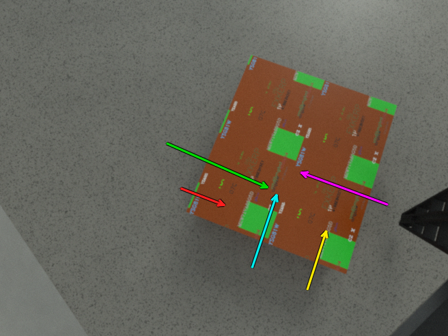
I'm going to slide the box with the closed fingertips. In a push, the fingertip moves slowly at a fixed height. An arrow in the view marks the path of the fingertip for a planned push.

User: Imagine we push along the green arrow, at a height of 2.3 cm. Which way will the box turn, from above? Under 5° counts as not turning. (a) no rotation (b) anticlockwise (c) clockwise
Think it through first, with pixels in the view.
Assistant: The push goes from (167, 143) to (267, 187).
In the view, it goes mostly right.
The center of mass is at (290, 163).
The push's line passes below the center of mass.
Pushing right, below the center of mass, turns it counterclockwise.
Answer: b
